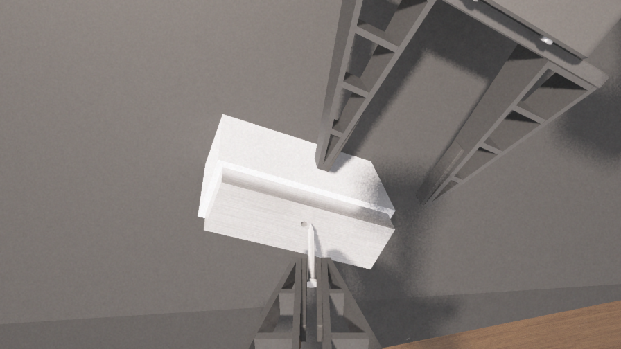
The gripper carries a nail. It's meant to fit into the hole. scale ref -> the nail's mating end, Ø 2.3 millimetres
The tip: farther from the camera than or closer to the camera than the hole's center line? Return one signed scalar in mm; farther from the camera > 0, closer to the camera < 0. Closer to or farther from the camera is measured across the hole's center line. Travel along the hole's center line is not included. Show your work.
Tip at [310, 224], hole at [304, 224]
Gap along the axis ≈ 1.6 mm
Pushed straight in, it lands at [310, 221]
Its miss has a component of 1.2 px closer to the camera
Scale that way ≈ 1.94 px/mm
Offset = 1.2 / 1.94 = 0.6 mm
Answer: -0.6
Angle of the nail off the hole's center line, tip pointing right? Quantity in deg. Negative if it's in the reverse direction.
9
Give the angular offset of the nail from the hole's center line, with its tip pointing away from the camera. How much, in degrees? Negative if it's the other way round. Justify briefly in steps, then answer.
Tip at [310, 224]
20 mm back along its center line: [311, 268]
If it were straight, that would be at [317, 257]
The difference has a component of 11.5 px farther from the camera
At about 2.0 px/mm, that's 11.5 / 2.0 = 5.8 mm
Its rear end leans asin(5.8 / 20) = 17° that way, so its tip points closer to the camera
Answer: -17
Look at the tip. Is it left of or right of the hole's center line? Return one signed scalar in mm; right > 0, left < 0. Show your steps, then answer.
Tip at [310, 224], hole at [304, 224]
Gap along the axis ≈ 1.6 mm
Pushed straight in, it lands at [310, 221]
Its miss has a component of 6.6 px right
Scale that way ≈ 2.45 px/mm
Offset = 6.6 / 2.45 = 2.7 mm
Answer: 2.7
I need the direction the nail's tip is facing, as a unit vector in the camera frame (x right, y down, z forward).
[-0.01, -0.75, 0.66]
